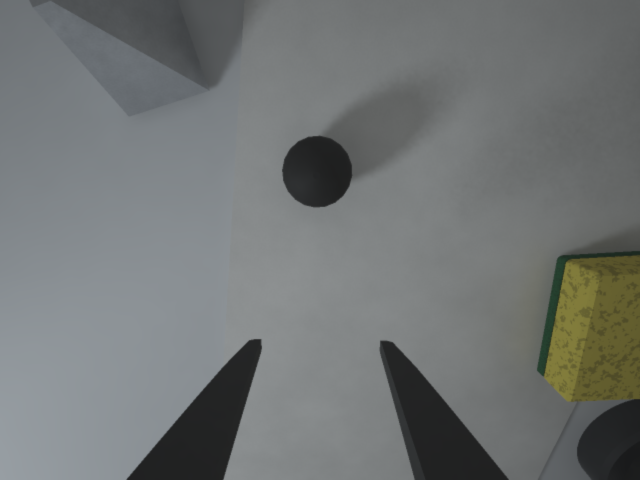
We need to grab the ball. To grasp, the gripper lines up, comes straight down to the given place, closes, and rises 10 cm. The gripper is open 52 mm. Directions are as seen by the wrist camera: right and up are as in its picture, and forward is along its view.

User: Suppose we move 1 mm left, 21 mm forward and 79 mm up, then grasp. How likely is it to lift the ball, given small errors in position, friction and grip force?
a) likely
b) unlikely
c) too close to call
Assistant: a

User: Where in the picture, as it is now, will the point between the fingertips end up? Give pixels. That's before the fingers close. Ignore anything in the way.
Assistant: [319, 175]

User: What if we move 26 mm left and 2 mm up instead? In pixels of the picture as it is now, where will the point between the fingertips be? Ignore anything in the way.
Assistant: [261, 340]

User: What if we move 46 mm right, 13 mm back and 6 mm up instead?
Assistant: [438, 341]

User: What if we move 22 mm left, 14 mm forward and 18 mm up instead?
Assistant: [276, 296]

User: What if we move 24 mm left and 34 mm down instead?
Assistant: [266, 421]

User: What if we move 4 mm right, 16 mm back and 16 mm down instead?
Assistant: [330, 401]

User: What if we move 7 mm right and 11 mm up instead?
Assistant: [337, 320]
